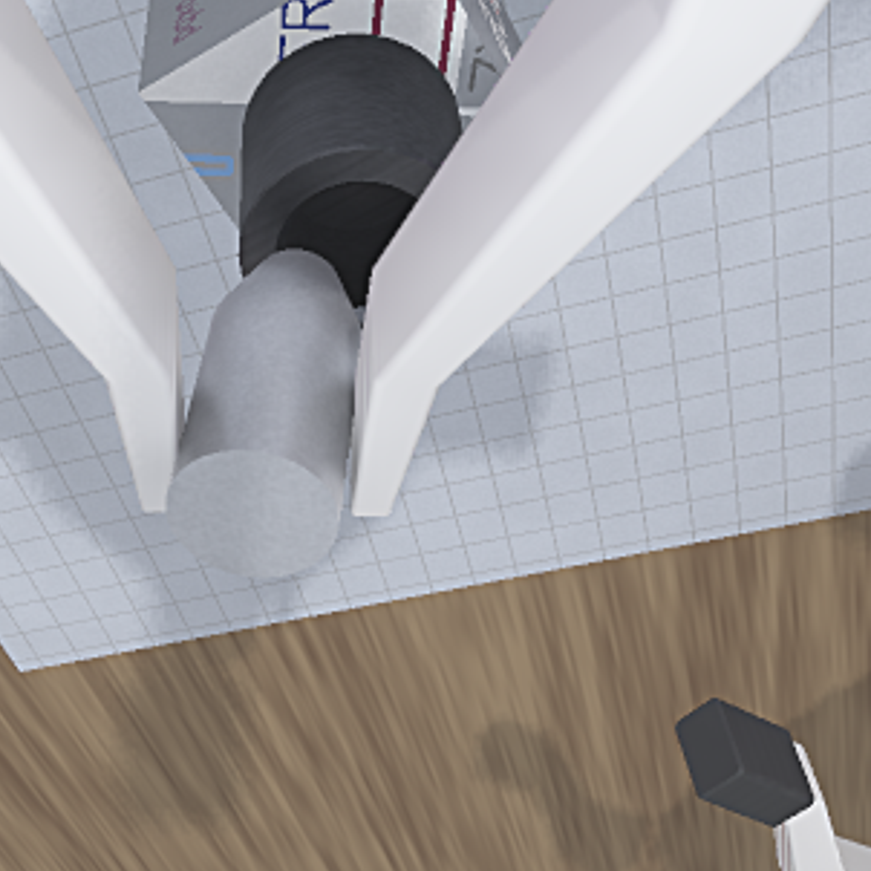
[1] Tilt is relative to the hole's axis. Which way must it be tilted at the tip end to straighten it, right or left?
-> left
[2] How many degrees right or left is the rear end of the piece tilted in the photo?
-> 7° left.
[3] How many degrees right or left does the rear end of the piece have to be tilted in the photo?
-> 7° right.
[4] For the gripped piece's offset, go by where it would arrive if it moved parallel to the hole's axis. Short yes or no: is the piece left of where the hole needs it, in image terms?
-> Yes
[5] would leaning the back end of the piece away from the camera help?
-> yes
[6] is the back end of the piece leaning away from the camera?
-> no
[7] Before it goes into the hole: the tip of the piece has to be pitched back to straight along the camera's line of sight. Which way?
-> Toward the lens
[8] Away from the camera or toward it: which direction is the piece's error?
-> Toward the camera.
